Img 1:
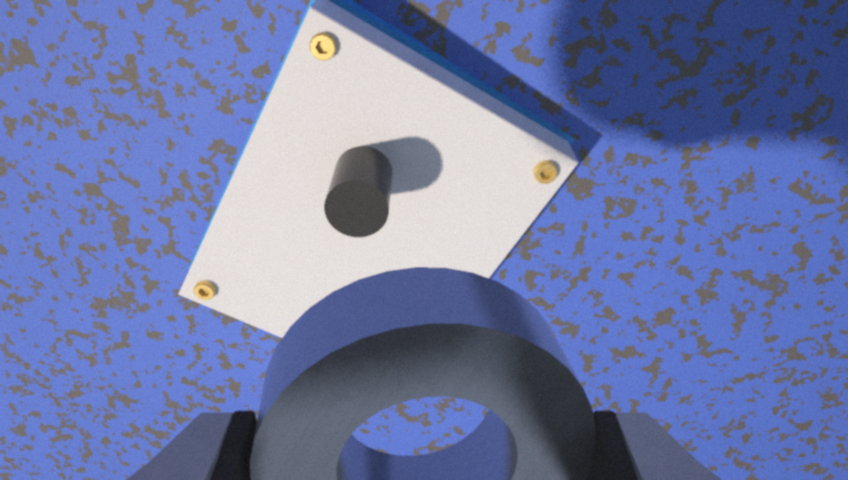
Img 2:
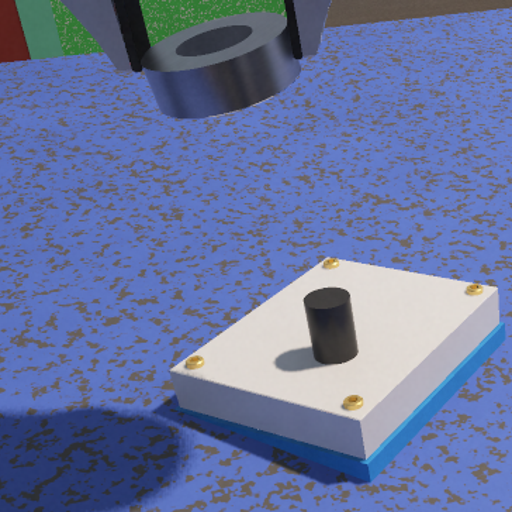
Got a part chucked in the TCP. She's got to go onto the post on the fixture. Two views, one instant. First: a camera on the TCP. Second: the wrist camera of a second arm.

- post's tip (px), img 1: [356, 209]
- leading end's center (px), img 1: [416, 397]
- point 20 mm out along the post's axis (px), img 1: [345, 264]
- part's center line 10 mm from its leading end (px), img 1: [427, 464]
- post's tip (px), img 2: [326, 297]
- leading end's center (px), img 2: [230, 87]
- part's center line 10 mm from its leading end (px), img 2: [214, 42]
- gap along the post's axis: 58.3 mm
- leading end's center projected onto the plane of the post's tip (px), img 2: [277, 313]
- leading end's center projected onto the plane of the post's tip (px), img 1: [419, 177]
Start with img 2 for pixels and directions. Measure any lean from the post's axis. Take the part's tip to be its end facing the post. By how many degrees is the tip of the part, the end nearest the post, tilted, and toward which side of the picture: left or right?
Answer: 8° to the right
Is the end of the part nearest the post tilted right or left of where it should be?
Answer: right
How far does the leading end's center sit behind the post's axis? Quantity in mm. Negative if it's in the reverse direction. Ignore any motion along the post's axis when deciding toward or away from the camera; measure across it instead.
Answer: -4.8
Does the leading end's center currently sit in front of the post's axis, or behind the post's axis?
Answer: in front
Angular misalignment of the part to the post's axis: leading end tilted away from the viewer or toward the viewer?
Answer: away
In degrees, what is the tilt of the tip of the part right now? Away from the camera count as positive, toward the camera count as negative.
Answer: +4°
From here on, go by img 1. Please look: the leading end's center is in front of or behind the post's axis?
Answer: in front
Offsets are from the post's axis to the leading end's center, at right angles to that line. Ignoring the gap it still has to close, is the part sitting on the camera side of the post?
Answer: Yes
